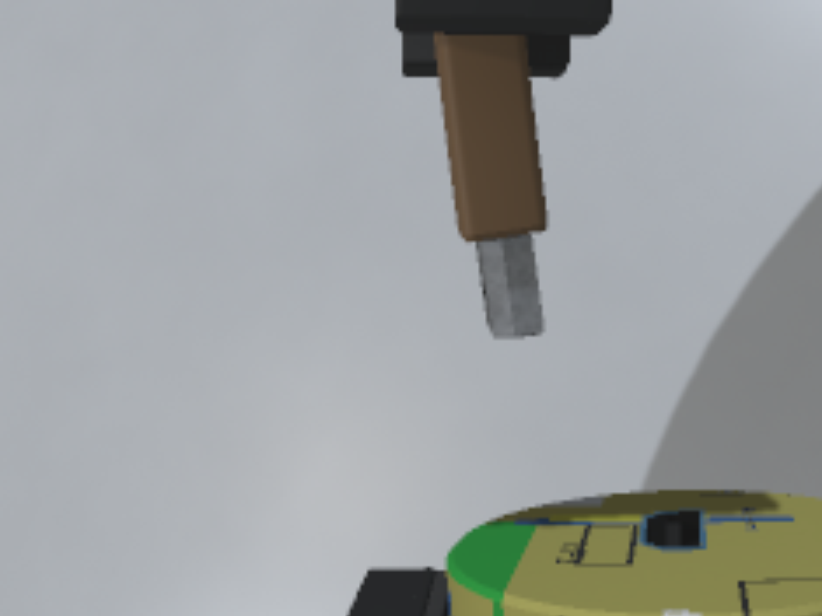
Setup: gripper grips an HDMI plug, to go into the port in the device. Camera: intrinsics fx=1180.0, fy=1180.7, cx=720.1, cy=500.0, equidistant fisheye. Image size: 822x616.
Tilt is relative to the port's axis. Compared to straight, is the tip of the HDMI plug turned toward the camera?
No
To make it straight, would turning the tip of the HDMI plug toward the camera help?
Yes
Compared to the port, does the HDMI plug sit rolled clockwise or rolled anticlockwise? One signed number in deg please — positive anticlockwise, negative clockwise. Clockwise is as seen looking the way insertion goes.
12.5
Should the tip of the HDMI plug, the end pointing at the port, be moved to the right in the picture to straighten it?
No
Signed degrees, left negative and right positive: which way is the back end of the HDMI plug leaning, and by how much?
-6.1°
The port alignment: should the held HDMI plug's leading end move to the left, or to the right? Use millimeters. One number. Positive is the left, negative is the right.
-14.7
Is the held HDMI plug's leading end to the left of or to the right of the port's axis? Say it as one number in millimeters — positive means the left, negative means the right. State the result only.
14.7
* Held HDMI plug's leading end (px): (514, 329)
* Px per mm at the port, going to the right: 10.2
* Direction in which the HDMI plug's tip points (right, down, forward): [0.11, 0.95, 0.28]
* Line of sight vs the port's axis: 75.8°
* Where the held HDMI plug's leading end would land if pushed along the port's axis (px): (522, 538)
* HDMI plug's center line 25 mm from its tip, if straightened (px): (509, 63)
